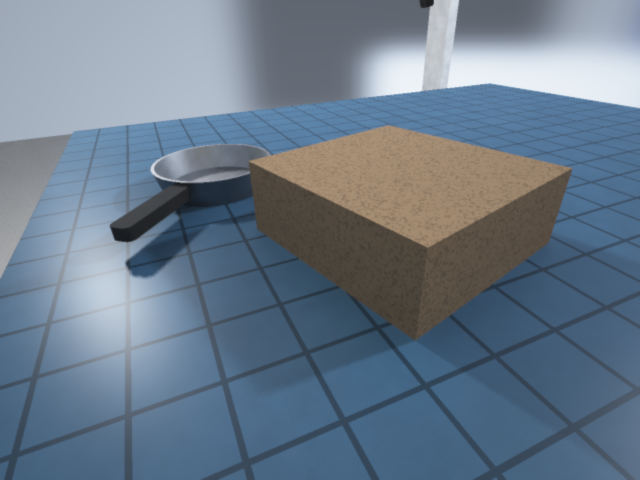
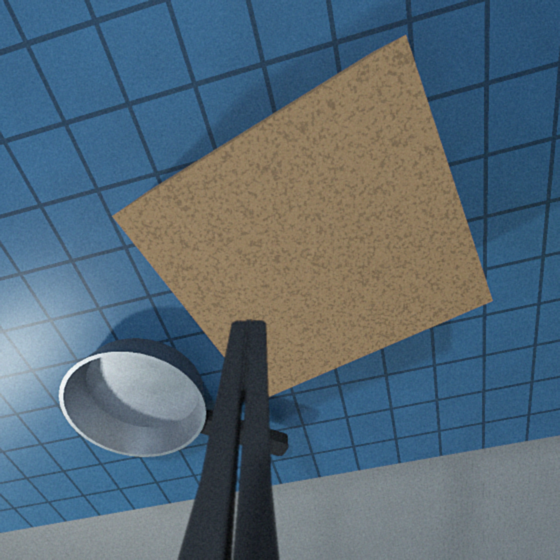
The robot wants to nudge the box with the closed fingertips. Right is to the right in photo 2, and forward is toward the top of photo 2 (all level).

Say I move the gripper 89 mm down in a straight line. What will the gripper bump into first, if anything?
Nothing
